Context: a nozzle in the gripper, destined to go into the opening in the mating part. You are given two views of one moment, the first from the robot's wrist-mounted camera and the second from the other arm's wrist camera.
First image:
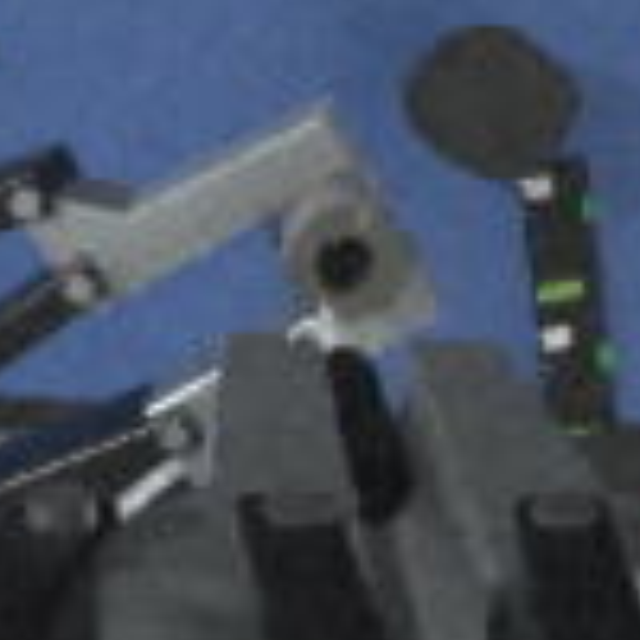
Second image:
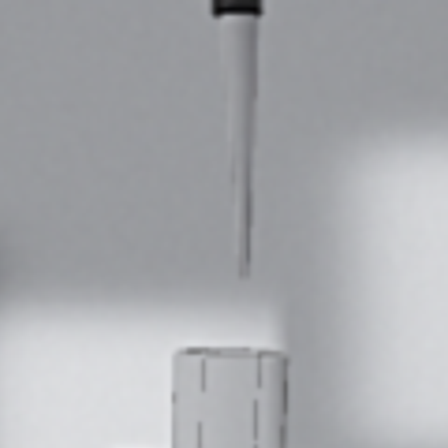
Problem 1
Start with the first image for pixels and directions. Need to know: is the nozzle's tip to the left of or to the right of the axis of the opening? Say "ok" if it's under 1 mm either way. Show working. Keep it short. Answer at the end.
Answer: Tip at x=323, y=308, opening at x=346, y=265
Gap along the axis ≈ 10.8 mm
Pushed straight in, it lands at x=319, y=289
Its miss has a component of 26.4 px left
Scale that way ≈ 7.33 px/mm
Offset = 26.4 / 7.33 = 3.6 mm
So: Left
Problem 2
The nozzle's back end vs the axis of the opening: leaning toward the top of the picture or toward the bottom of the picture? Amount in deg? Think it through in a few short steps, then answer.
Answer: Tip at x=323, y=308
50 mm back along its center line: x=349, y=409
If it were straight, that would be at x=349, y=424
The difference has a component of 15.4 px toward the top of the picture
At about 9.56 px/mm, that's 15.4 / 9.56 = 1.6 mm
Its back end leans asin(1.6 / 50) = 2° that way, so its tip points toward the bottom of the picture
So: Up, 2 deg
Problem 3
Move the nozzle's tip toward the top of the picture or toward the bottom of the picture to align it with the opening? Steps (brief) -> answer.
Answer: Tip at x=323, y=308, opening at x=346, y=265
Gap along the axis ≈ 10.8 mm
Pushed straight in, it lands at x=319, y=289
Its miss has a component of 24.1 px toward the bottom of the picture
Scale that way ≈ 7.17 px/mm
Offset = 24.1 / 7.17 = 3.4 mm
So: Up
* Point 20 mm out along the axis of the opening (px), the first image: x=357, y=299
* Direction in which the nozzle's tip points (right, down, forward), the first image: [0.05, -0.09, 0.99]
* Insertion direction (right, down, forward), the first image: [0.05, -0.12, 0.99]
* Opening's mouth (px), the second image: x=231, y=351
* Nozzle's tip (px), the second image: x=244, y=278
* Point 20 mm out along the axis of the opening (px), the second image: x=234, y=214
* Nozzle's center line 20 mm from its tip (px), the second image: x=241, y=136
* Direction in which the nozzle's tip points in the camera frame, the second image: [0.01, 1.00, 0.05]
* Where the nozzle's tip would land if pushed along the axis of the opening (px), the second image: x=242, y=354
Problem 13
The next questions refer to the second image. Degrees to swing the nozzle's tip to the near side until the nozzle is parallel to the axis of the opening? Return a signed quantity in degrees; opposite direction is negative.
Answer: -1
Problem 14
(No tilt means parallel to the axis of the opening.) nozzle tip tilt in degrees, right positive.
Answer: 2
